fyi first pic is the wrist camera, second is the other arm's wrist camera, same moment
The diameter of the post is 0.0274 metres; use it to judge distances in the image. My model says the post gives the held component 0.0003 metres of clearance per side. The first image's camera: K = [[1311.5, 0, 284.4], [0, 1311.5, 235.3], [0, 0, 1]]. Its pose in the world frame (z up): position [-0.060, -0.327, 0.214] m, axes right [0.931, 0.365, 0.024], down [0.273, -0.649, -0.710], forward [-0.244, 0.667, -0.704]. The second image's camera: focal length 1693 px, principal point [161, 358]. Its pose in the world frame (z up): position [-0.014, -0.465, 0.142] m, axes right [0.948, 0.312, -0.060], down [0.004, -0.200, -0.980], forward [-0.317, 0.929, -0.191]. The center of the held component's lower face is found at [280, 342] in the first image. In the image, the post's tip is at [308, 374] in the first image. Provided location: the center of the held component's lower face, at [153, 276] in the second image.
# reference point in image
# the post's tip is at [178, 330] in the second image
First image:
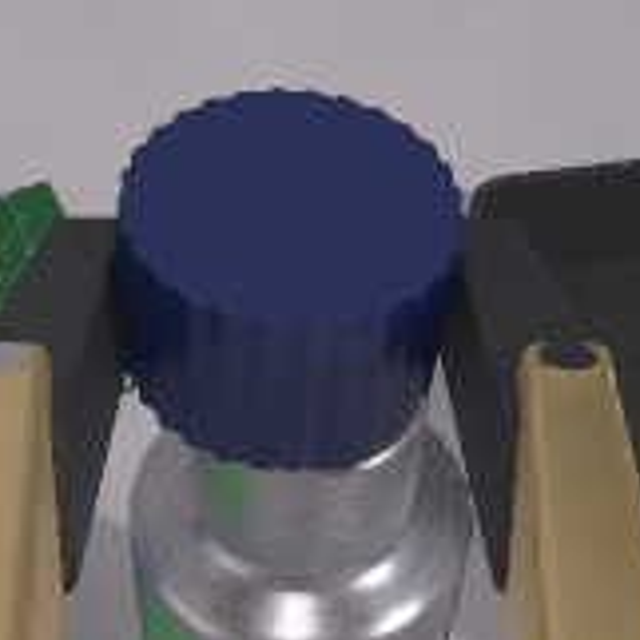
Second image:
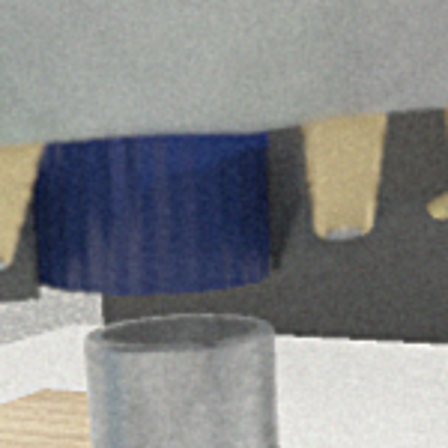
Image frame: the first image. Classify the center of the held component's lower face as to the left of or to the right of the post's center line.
Left
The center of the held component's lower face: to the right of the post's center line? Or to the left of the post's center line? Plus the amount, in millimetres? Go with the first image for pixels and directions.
Left, 3 mm
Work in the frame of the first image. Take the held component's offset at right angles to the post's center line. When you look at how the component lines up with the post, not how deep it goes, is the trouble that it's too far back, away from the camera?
No
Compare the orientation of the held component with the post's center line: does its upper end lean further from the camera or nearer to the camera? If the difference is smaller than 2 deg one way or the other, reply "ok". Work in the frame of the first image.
ok
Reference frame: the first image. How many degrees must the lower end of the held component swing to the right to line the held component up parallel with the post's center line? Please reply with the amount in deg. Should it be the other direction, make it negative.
+2
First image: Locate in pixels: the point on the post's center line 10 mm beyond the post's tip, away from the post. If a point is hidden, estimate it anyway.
[312, 315]
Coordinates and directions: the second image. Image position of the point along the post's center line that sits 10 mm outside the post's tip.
[174, 261]
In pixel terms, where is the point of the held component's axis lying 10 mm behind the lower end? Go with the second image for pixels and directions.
[150, 206]
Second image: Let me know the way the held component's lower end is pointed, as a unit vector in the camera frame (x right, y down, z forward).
[0.03, 0.98, 0.19]
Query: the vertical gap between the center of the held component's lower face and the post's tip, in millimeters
8 mm
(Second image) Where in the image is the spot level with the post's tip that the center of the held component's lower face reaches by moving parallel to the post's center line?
[156, 334]
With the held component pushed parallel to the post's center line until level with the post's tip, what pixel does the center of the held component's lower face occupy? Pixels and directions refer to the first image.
[279, 391]
